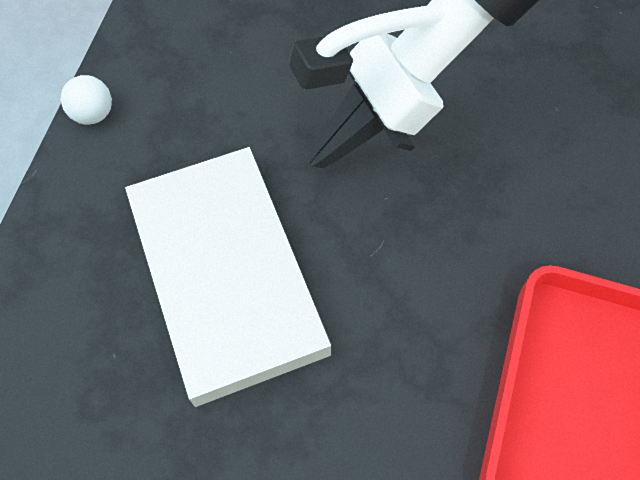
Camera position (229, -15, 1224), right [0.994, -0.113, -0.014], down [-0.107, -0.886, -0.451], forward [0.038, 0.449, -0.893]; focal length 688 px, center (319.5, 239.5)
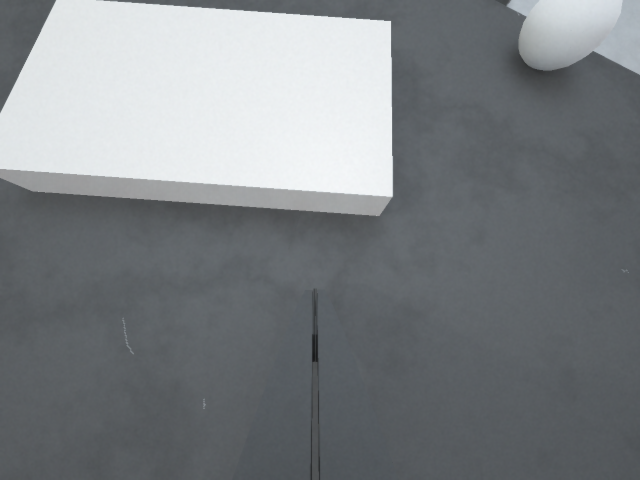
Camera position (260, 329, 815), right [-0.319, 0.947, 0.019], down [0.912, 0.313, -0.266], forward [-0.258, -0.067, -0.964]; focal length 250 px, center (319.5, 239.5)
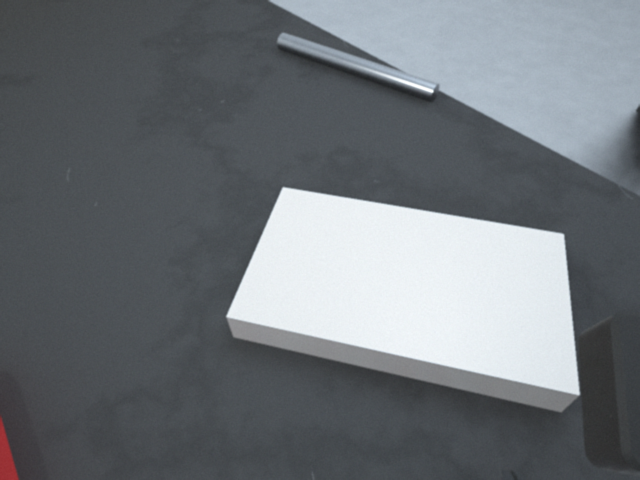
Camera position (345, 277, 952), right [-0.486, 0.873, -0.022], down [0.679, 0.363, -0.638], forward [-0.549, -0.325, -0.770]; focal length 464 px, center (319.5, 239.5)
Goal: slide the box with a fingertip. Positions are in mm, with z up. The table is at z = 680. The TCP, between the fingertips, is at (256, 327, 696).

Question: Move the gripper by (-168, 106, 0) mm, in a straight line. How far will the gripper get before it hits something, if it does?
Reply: All the way

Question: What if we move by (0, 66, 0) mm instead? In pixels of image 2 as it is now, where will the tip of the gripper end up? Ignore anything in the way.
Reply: (454, 349)

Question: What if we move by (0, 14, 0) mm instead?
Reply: (344, 311)

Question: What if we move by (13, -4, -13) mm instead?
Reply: (299, 324)

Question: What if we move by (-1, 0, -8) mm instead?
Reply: (315, 299)

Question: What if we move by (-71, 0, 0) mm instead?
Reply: (357, 172)
